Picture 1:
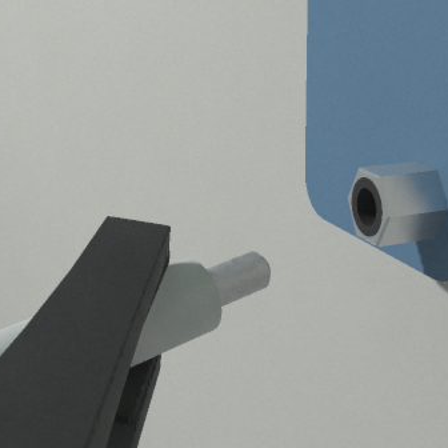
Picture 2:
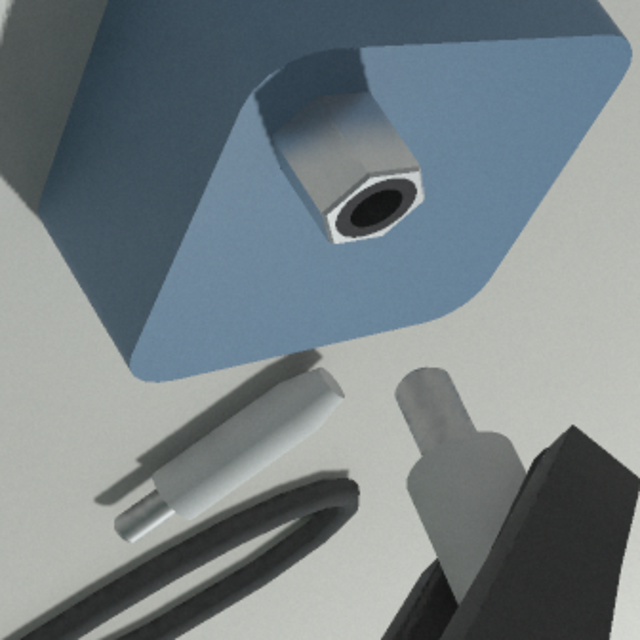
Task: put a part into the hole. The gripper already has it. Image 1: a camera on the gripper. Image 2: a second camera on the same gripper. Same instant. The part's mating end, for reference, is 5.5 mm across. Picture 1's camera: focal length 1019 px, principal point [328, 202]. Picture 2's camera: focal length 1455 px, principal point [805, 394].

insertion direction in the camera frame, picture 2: [-0.57, -0.79, 0.23]
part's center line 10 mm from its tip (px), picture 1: [204, 292]

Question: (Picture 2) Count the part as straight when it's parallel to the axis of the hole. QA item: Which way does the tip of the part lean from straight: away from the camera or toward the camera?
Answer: The tip leans 14.5° away from the camera.

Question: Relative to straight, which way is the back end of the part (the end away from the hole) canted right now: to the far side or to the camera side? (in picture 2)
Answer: Camera side
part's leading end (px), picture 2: [419, 380]
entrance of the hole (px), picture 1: [366, 207]
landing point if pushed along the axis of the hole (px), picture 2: [300, 198]
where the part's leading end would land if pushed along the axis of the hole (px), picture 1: [401, 246]
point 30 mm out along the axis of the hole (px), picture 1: [188, 230]
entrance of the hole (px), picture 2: [376, 208]

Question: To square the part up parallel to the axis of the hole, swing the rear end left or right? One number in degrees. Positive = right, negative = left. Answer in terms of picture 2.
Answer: 5.9

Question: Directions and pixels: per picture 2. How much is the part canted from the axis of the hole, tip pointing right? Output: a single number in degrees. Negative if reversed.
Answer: 5.9

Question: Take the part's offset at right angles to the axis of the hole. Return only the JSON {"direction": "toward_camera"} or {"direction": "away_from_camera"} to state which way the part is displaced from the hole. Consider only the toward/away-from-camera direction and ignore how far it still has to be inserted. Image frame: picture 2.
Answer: {"direction": "toward_camera"}

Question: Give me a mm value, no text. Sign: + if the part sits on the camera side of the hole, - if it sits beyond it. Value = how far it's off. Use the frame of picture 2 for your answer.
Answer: 9.4
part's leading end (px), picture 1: [262, 267]

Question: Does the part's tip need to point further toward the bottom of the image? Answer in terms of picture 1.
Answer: Yes

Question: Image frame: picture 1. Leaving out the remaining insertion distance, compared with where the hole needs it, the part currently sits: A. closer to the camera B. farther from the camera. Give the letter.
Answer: A

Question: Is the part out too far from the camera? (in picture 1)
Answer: No
